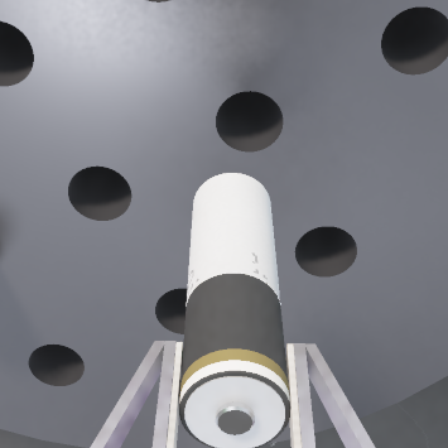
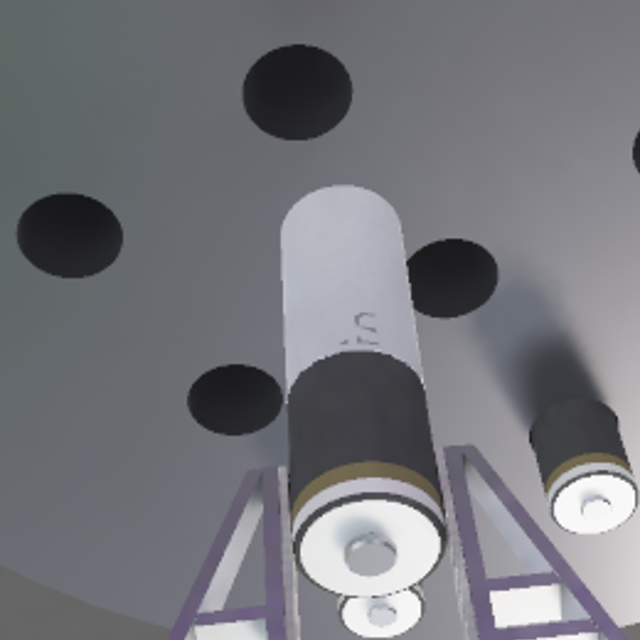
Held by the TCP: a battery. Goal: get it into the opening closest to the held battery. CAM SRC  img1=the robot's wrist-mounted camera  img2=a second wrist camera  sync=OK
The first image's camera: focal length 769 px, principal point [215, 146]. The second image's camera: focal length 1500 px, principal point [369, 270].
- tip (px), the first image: [231, 205]
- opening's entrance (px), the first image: [249, 122]
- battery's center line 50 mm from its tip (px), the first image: [234, 414]
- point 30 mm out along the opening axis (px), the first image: [250, 191]
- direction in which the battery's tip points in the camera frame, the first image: [0.01, -0.47, 0.88]
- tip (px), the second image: [341, 233]
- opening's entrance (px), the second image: [297, 93]
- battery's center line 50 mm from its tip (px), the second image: [370, 549]
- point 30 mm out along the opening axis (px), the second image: [309, 219]
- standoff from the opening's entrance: 34.3 mm
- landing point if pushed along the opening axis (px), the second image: [322, 88]
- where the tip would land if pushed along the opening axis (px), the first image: [233, 123]

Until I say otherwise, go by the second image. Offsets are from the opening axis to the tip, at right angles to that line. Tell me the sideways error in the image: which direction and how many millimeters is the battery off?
Right, 3.5 mm

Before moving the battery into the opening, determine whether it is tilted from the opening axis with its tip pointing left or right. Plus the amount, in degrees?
right, 1.1 degrees

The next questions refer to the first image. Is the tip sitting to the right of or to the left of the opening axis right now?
left

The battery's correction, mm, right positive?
3.5 mm
